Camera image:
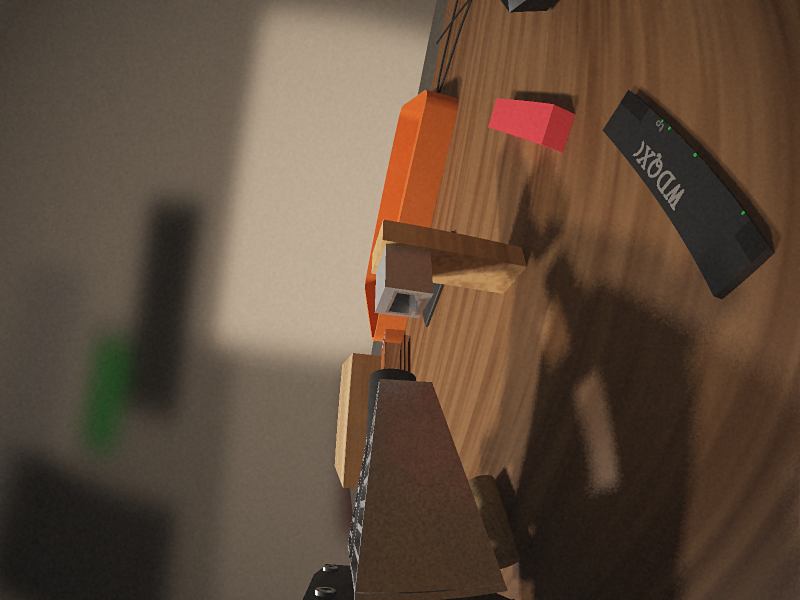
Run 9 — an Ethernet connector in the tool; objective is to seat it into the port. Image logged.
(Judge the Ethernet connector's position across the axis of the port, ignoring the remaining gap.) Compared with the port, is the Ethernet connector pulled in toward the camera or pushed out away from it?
Pushed out
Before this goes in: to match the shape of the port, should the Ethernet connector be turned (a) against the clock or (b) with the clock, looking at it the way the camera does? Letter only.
b
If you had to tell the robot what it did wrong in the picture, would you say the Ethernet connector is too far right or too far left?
I'd say it's too far left.
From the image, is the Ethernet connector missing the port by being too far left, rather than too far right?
Yes
